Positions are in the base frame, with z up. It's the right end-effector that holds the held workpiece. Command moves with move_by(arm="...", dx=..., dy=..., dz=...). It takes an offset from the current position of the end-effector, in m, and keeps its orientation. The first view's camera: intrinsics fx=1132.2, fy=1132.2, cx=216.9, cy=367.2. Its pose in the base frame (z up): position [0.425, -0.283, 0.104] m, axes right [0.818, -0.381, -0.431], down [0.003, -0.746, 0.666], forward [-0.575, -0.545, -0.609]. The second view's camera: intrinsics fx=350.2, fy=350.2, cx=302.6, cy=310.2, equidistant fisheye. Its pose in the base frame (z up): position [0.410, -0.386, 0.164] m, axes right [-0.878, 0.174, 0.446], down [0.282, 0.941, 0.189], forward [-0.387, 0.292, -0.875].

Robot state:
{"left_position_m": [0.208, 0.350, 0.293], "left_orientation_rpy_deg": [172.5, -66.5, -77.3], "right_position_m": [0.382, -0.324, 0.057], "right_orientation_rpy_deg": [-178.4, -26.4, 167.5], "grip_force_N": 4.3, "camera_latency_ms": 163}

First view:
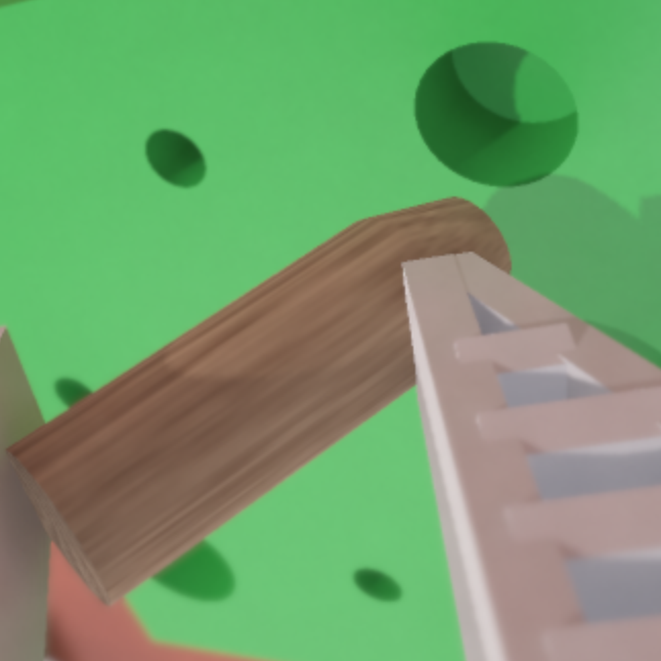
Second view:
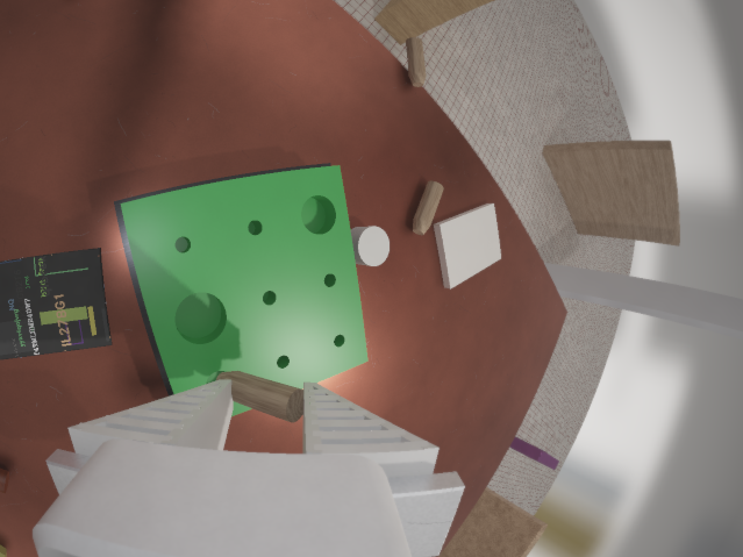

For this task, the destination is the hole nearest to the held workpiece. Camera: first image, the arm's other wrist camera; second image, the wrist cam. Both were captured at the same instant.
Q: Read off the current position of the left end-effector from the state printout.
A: [0.208, 0.350, 0.293]
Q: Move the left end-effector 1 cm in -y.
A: move_by(arm="left", dx=0.000, dy=-0.010, dz=0.000)
